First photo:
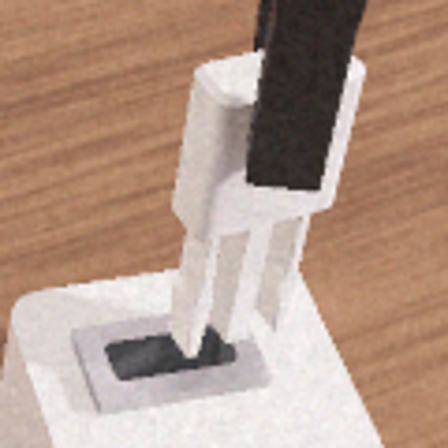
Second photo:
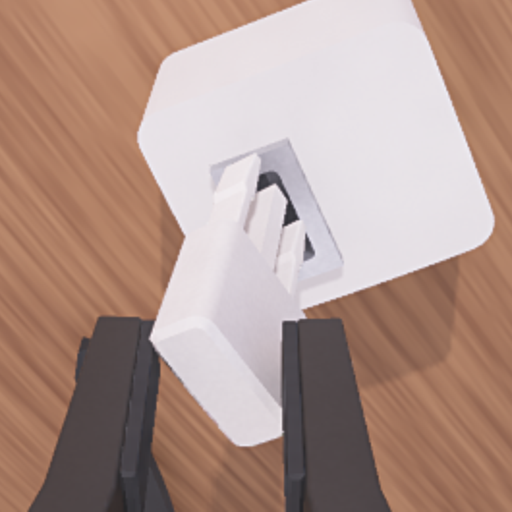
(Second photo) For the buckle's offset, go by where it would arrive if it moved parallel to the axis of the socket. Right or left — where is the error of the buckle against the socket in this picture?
Left
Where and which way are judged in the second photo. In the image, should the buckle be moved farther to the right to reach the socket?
Yes
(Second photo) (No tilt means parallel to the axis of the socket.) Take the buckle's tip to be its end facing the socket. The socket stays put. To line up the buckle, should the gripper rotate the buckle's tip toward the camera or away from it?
Rotate the tip 2° away from the camera.
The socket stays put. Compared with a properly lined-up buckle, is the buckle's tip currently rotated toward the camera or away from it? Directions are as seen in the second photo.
The tip is rotated 2° toward the camera.
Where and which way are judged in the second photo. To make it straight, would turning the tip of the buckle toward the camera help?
No
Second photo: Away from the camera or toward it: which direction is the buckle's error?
Toward the camera.
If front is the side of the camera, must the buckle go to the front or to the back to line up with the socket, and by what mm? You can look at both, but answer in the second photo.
To the back, 7 mm.
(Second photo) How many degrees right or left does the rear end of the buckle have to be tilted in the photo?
5° right.
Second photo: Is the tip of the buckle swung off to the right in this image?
Yes.
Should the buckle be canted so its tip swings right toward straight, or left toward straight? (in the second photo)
Left
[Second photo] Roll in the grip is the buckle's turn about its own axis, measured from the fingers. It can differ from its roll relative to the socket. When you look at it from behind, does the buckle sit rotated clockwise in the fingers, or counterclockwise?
counterclockwise
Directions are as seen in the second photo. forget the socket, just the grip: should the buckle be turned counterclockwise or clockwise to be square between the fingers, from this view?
clockwise
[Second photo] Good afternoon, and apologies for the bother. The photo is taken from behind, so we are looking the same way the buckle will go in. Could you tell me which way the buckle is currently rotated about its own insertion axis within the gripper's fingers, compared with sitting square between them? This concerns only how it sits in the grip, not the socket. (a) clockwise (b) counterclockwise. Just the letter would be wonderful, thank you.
b
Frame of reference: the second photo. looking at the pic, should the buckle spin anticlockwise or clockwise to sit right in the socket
clockwise
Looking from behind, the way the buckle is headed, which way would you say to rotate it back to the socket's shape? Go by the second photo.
Clockwise.
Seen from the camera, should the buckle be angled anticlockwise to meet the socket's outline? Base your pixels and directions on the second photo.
No
